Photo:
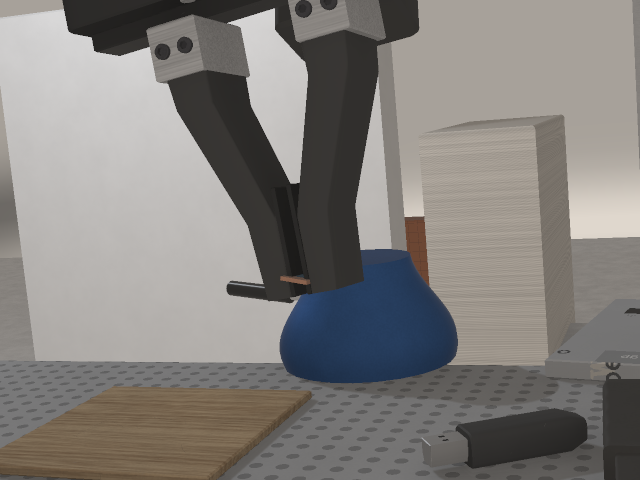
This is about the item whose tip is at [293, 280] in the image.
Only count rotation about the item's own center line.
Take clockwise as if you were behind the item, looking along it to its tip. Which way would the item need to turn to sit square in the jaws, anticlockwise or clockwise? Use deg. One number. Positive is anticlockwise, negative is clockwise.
-19
